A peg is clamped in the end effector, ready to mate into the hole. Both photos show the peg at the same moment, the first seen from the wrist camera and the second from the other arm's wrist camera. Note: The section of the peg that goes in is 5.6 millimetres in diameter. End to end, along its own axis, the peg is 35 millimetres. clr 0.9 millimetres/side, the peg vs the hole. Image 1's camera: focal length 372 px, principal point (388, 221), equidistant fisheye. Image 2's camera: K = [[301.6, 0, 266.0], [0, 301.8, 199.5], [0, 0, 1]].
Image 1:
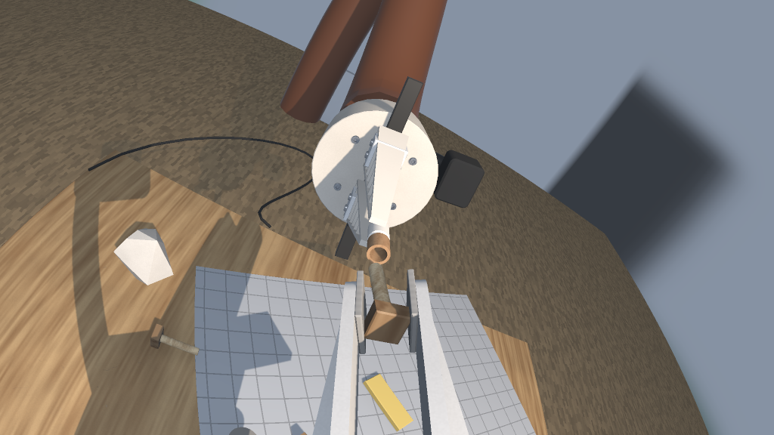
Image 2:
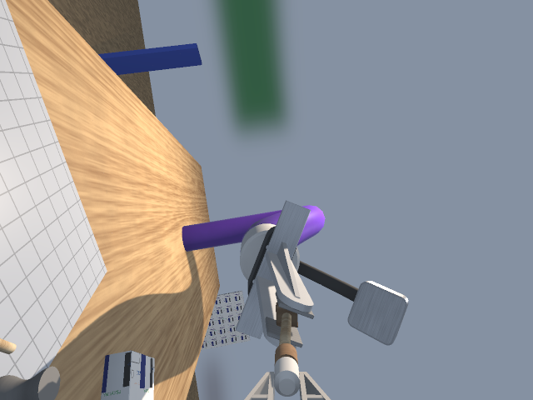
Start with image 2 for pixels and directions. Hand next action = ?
Swing the peg's rear end 3° to the left and 6° further from the camera, pivoting on its tip. Move the peg 0.001 m nearer to the camera. Then push it straight in.
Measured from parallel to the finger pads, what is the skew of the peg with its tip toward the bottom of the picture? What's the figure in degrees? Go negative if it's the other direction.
7
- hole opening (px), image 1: (378, 254)
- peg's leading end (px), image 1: (375, 268)
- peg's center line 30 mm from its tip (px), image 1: (385, 318)
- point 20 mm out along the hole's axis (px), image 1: (378, 283)
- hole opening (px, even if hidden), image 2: (286, 354)
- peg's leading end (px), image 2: (284, 346)
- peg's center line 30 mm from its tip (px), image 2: (286, 316)
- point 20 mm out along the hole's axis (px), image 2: (285, 334)
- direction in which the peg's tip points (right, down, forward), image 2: [-0.10, 0.10, -0.99]
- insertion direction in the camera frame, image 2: [-0.05, 0.00, -1.00]
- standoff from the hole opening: 0.010 m
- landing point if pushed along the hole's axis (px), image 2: (284, 356)
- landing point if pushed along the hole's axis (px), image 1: (375, 254)
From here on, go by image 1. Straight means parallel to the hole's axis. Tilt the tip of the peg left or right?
Right
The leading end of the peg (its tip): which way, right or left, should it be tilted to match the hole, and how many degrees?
Right, 7°
